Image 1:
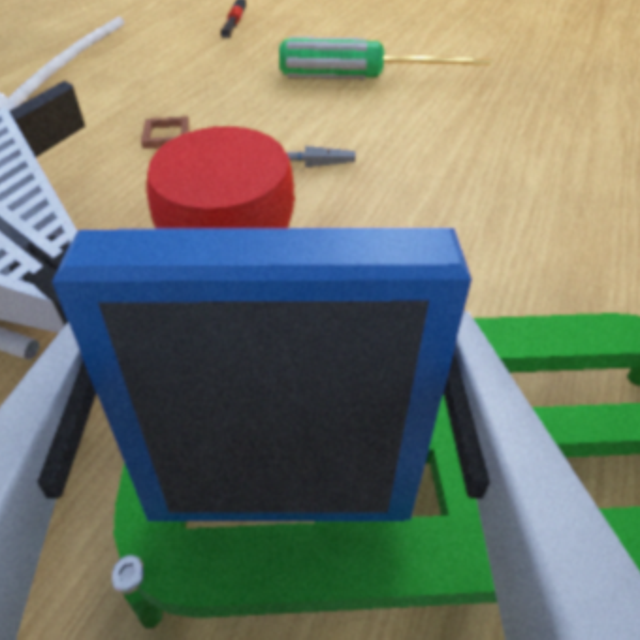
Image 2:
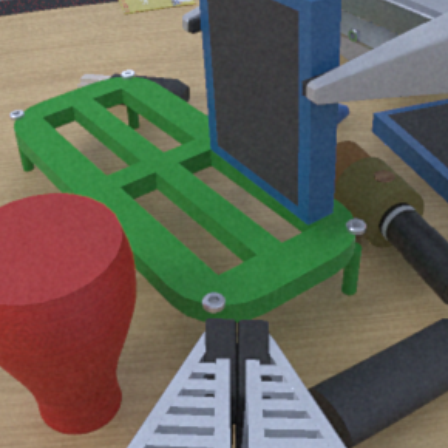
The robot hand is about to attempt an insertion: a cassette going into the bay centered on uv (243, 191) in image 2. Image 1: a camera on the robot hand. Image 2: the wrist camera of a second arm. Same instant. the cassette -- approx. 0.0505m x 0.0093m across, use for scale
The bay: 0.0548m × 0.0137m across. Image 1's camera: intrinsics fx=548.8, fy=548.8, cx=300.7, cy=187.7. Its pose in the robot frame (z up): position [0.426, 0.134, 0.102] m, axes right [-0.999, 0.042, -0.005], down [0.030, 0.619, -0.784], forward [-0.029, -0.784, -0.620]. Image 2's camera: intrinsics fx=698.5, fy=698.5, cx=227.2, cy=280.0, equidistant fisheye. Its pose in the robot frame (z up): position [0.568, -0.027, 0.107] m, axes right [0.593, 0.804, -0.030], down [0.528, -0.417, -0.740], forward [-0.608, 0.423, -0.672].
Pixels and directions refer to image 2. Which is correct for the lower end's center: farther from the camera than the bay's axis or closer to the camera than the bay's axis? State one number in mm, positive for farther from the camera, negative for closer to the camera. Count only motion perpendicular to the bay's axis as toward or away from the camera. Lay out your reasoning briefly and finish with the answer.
Image 2: lower end at (267, 181), bay at (243, 191)
Image 1: lower end at (280, 498), bay at (313, 486)
Let g be the gap along the axis, d the offset away from image 2's camera, and s the offset to the right in image 2
s ≈ 7.8 mm
In image 2 it looks 2.8 mm out along the axis: 0.82 g + 0.57 d - 0.01 s = 2.8
In image 1 it looks -6.7 mm across the axis (right is positive): 0.84 d - 0.55 s = -6.7
Solving: g = 5.5 mm, d = -2.9 mm
=> -2.9
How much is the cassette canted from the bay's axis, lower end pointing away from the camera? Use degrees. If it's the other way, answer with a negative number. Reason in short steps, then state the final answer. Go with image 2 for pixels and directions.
If it were straight, the cassette would be seen about 56° from end-on
It's seen about 55° from end-on
Its upper end leans 56 - 55 = 1° closer to the camera, so its lower end points farther from the camera
=> 1
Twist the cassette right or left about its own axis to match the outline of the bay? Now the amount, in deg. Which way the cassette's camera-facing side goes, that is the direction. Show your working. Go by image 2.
Across its lower end, its midline runs from (259, 185) to (276, 178)
Matched to the bay, that would run from (259, 186) to (276, 177)
So it's rolled about 2° left
=> 2 deg right
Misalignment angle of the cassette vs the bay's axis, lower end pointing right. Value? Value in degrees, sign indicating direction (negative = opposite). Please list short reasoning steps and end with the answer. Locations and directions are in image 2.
Lower end at (267, 181)
50 mm back along its center line: (264, 32)
If it were straight, that would be at (268, 30)
The difference has a component of 4.0 px left
At about 3.71 px/mm, that's 4.0 / 3.71 = 1.1 mm
Its upper end leans asin(1.1 / 50) = 1° that way, so its lower end points right
=> 1
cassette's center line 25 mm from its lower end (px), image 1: (275, 432)
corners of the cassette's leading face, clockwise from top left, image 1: (163, 482), (397, 481), (402, 516), (157, 517)
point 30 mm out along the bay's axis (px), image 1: (315, 411)
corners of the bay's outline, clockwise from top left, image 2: (177, 162), (210, 149), (317, 224), (282, 242)
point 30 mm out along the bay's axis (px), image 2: (241, 107)
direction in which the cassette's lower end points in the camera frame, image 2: [0.05, 0.73, 0.68]
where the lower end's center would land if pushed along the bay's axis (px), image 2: (267, 196)
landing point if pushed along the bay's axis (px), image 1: (280, 510)
